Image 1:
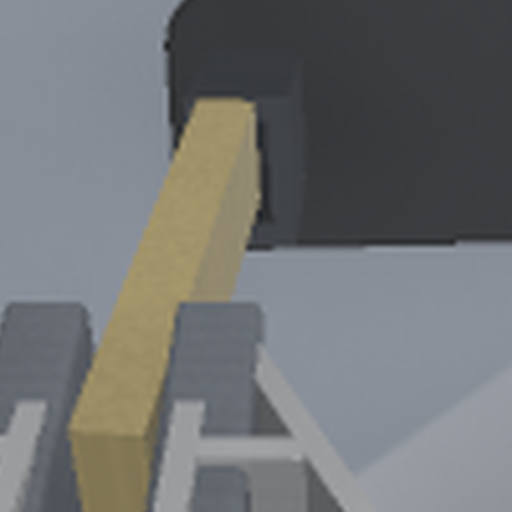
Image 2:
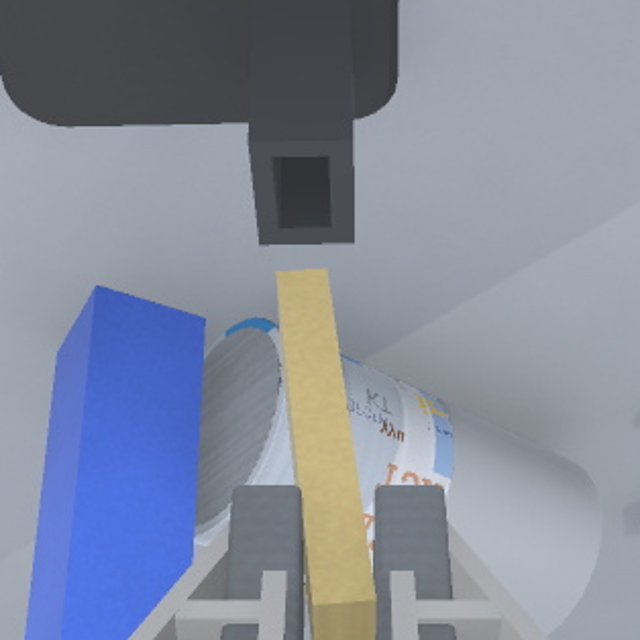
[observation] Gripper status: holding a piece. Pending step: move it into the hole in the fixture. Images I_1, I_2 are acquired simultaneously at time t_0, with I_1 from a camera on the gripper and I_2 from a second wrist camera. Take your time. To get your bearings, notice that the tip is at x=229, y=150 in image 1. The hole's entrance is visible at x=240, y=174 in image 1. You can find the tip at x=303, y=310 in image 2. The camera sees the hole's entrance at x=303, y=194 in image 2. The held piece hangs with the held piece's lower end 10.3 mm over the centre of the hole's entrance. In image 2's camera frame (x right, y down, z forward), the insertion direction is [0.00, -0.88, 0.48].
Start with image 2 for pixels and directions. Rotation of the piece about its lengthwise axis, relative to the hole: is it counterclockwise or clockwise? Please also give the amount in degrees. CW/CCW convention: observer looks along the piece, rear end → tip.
Clockwise, 2 degrees

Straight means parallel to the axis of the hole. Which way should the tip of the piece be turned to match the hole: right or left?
Right

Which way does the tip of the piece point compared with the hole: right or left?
Left

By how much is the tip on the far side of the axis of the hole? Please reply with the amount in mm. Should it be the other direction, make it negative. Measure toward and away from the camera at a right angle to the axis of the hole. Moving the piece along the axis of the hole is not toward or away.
5.3

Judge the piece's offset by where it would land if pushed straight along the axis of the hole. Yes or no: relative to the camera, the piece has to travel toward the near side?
Yes

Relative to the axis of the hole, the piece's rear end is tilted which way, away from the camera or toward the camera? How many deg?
Toward, 15 degrees

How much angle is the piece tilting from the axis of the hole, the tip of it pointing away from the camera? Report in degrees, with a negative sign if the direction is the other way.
15
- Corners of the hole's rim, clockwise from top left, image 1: x=209, y=124, x=265, y=122, x=270, y=224, x=215, y=226
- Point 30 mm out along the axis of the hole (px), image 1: x=206, y=288
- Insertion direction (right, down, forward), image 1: [0.01, -0.34, 0.94]
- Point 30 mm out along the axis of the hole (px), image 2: x=300, y=448
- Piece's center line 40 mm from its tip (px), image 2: x=341, y=614
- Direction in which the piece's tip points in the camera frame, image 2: [-0.09, -0.73, 0.68]
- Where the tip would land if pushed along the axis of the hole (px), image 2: x=304, y=230
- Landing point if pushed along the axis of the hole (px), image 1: x=239, y=120

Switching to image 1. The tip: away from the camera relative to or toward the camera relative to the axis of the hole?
Toward

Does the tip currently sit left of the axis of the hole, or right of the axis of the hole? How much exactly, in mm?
Left, 1.6 mm
